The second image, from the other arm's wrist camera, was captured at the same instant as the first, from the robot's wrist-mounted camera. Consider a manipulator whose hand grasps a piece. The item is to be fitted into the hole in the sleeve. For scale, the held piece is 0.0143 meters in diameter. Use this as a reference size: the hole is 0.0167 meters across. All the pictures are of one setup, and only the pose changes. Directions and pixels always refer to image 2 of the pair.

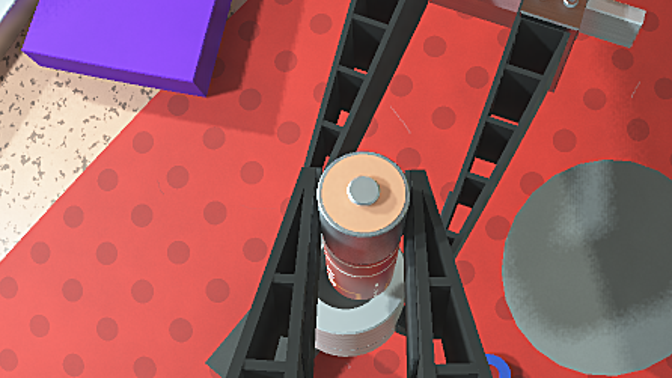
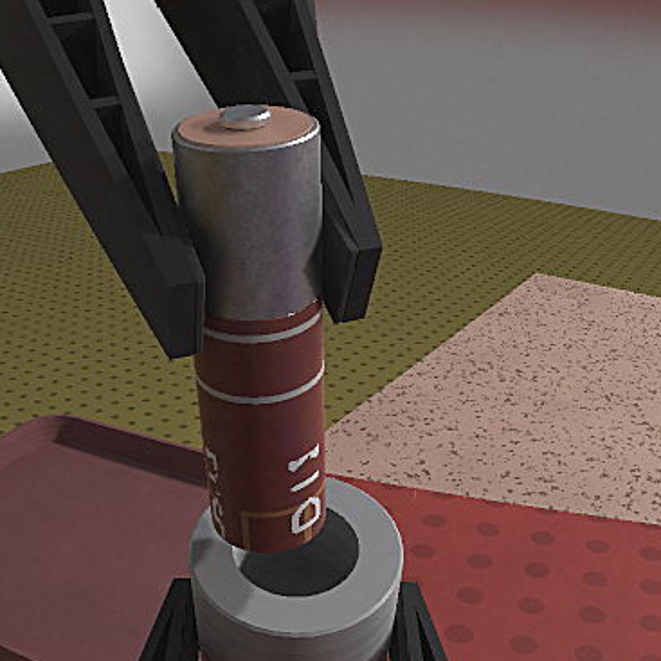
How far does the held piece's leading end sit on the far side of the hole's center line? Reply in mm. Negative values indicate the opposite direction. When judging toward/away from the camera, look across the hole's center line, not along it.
0
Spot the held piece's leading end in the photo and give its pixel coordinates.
(268,515)

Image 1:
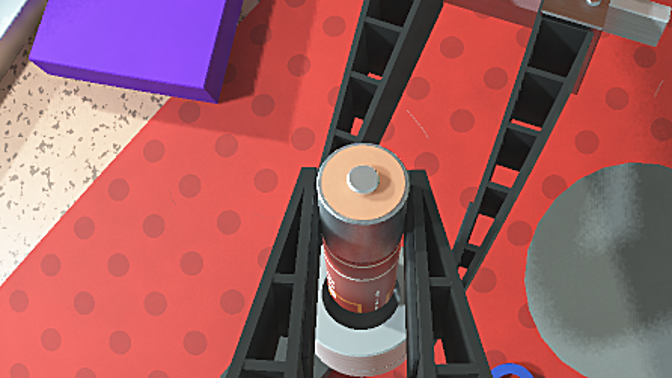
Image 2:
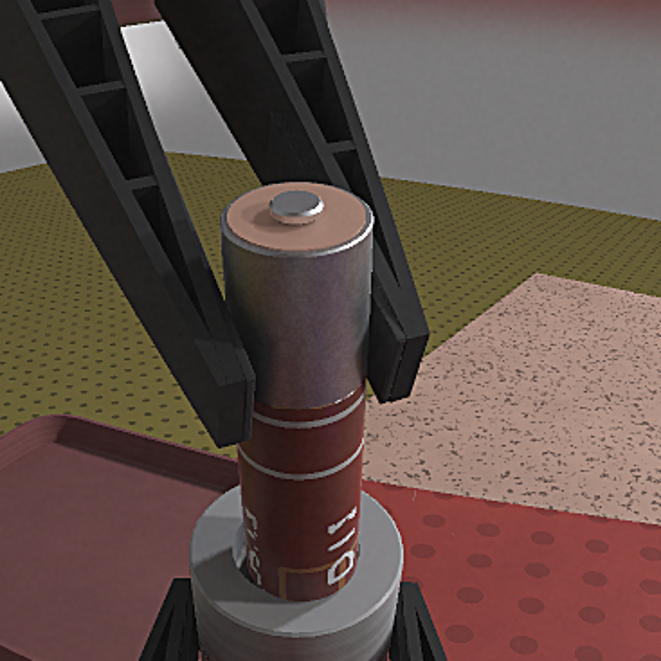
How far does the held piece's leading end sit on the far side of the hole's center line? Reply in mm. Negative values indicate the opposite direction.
-2
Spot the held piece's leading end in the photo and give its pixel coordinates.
(302,558)
